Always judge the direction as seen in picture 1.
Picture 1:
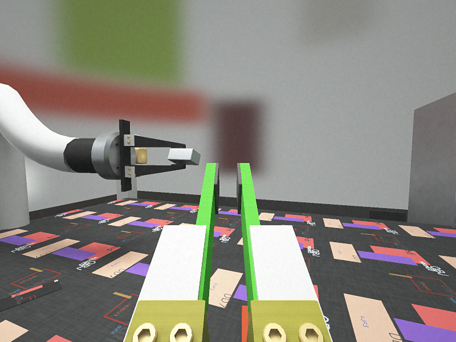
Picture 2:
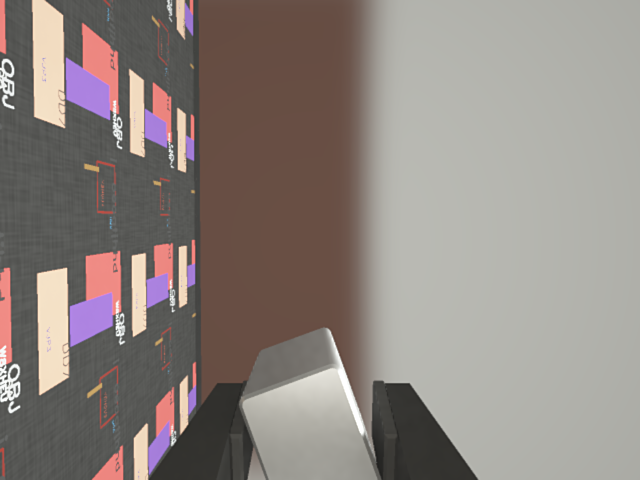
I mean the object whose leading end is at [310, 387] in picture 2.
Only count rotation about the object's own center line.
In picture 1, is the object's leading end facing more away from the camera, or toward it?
Toward

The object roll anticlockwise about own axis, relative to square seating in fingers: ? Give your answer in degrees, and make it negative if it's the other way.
-20

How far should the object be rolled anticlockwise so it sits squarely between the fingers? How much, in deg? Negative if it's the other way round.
20
